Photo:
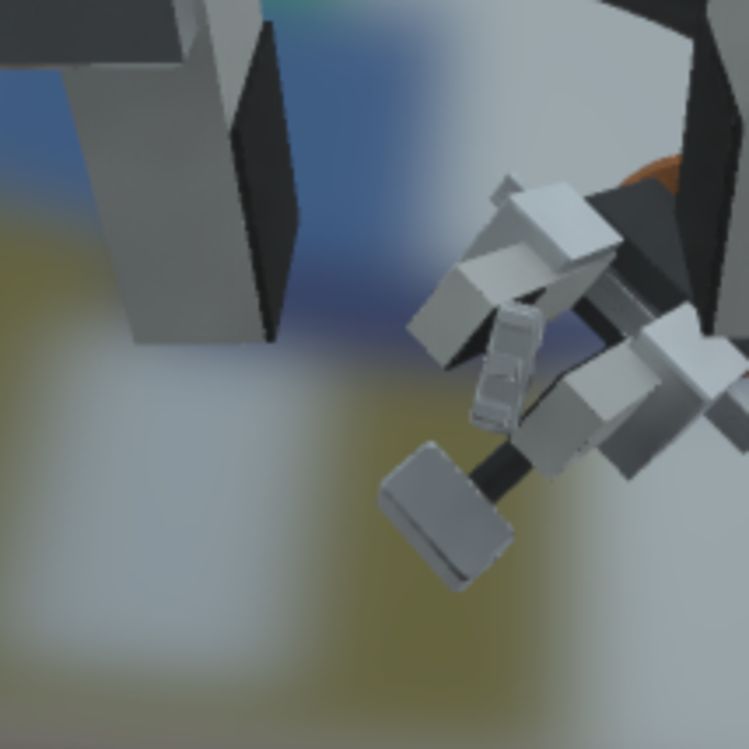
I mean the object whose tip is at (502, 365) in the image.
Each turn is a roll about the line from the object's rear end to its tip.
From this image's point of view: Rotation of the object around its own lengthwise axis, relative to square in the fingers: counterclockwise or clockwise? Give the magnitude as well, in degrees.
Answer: 32 deg counterclockwise
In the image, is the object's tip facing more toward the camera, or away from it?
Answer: toward
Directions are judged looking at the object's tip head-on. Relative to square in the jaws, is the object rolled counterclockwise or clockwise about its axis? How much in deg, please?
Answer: 32 deg counterclockwise
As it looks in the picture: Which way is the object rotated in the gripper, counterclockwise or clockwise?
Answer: counterclockwise
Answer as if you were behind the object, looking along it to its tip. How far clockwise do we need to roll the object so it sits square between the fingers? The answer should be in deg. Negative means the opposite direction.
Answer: -32
